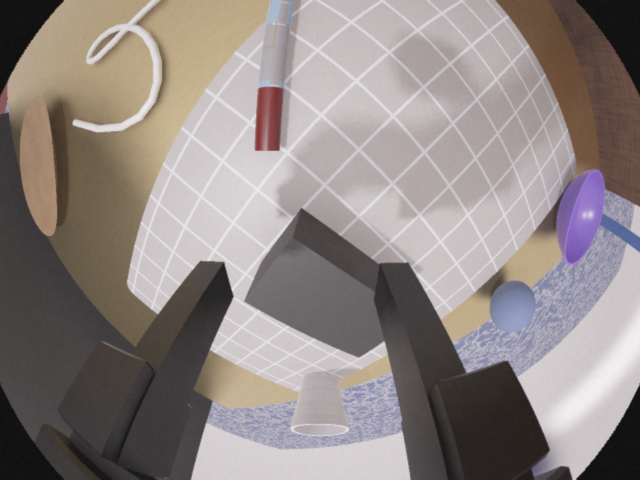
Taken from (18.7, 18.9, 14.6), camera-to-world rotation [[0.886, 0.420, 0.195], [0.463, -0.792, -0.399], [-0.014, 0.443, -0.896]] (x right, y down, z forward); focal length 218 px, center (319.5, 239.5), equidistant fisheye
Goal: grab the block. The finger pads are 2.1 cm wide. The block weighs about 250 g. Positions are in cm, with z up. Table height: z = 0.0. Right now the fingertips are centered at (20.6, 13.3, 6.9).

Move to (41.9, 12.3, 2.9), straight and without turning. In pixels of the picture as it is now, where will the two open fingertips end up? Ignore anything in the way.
(459, 335) and (502, 325)

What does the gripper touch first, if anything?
The block

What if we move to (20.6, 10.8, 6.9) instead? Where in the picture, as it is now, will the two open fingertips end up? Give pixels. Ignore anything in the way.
(220, 311) and (347, 316)

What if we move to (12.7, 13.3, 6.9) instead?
(113, 213) and (209, 204)
